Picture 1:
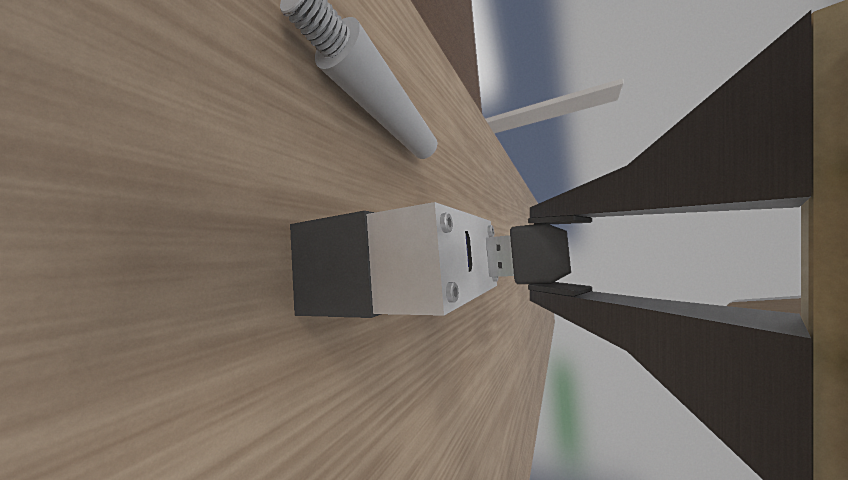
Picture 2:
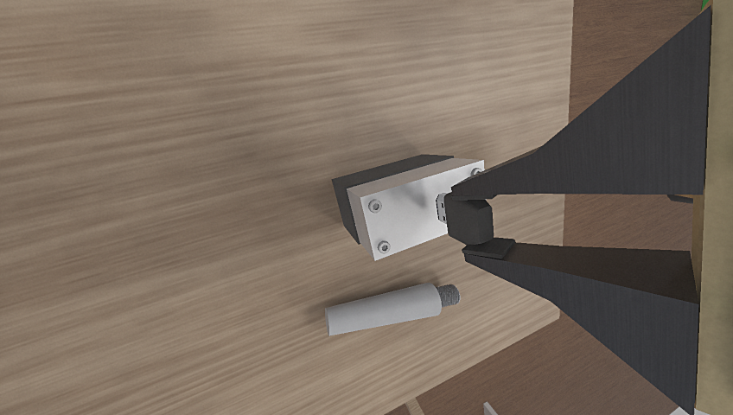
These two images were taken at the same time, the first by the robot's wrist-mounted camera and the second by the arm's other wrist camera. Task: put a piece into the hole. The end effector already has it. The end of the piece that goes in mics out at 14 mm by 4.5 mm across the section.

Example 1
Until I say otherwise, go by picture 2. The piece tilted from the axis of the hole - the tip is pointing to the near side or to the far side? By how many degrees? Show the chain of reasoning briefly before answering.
If it were straight, the piece would be seen about 38° from end-on
It's seen about 38° from end-on
Its rear end leans 38 - 38 = 0°
Final answer: 0°
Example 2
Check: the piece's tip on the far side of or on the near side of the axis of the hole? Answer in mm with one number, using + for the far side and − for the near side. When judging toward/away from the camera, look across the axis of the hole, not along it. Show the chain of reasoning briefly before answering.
Picture 2: tip at (441, 208), hole at (441, 208)
Picture 1: tip at (488, 257), hole at (469, 251)
Let g be the gap along the axis, d the offset away from picture 2's camera, and s the offset downward in picture 2
s ≈ -0.1 mm
In picture 2 it looks 0.2 mm out along the axis: 0.62 g + 0.78 d = 0.2
In picture 1 it looks 6.8 mm out along the axis: 0.95 g - 0.25 d + 0.18 s = 6.8
Solving: g = 6.0 mm, d = -4.5 mm
Final answer: -4.5
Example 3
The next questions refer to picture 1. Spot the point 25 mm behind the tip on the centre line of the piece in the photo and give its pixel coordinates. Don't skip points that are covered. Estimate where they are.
(565, 251)
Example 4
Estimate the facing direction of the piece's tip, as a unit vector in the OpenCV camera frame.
[-0.89, 0.09, 0.45]
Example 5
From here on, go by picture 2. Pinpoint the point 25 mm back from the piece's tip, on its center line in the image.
(483, 223)
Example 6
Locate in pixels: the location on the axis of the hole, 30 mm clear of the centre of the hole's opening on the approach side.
(489, 226)
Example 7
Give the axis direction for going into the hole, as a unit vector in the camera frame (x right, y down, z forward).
[-0.32, -0.23, 0.92]
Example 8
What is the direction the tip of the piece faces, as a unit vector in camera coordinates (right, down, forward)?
[-0.32, -0.22, 0.92]
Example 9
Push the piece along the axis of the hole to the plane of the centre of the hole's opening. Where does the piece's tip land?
(434, 205)
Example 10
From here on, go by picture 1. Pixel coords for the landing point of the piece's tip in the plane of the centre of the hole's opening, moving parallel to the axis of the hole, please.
(472, 258)
